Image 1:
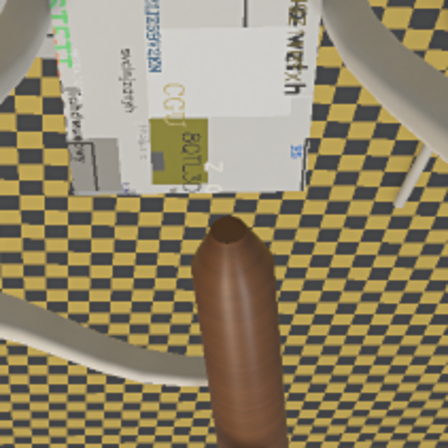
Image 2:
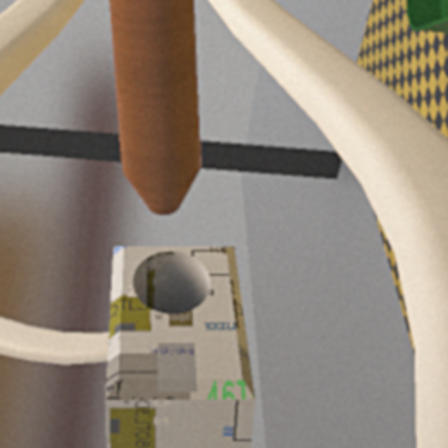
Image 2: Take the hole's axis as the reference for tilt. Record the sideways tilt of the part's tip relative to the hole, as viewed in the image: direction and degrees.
Right, 4°
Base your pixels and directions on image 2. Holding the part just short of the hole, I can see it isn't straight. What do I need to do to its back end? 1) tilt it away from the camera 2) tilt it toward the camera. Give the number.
2
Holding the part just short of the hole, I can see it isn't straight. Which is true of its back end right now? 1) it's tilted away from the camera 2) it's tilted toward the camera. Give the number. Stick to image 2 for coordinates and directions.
1
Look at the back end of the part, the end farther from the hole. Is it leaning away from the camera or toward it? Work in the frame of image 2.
Away
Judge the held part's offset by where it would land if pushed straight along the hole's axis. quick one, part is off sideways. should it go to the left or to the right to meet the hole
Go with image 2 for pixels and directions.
to the right
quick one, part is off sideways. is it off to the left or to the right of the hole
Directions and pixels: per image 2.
to the left
